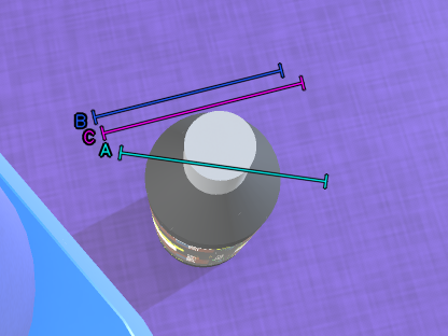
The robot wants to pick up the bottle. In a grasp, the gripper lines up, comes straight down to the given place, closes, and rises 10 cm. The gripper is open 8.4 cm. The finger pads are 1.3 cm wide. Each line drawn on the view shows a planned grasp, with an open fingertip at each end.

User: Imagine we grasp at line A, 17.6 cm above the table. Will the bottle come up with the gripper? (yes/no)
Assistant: yes
